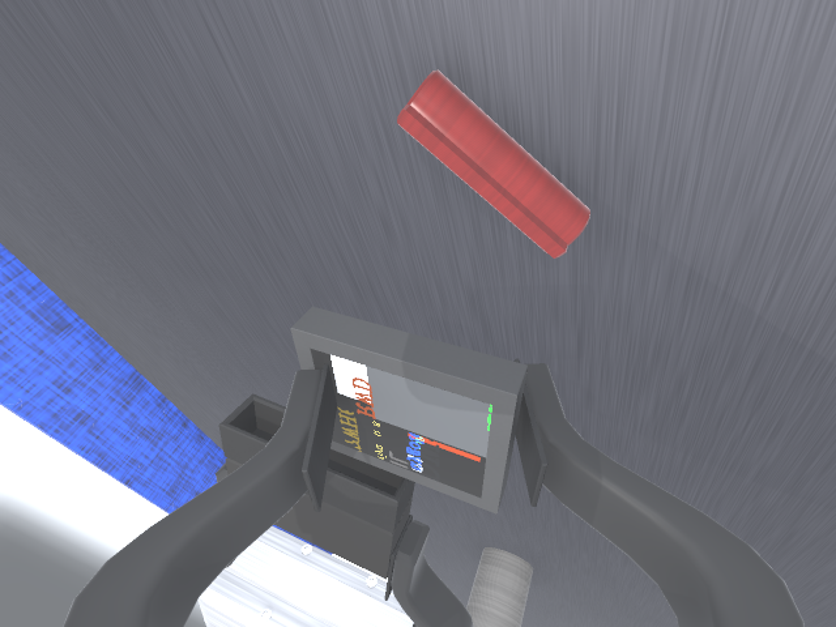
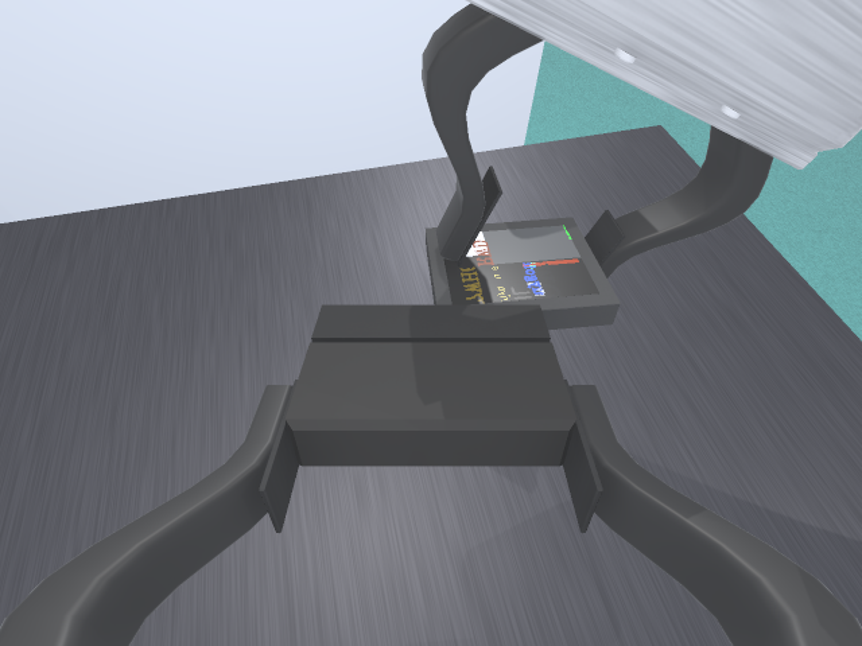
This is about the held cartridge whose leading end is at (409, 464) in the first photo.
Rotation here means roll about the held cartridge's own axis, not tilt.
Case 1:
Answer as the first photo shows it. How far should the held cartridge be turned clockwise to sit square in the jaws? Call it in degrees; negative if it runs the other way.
-25
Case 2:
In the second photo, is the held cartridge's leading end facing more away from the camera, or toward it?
toward
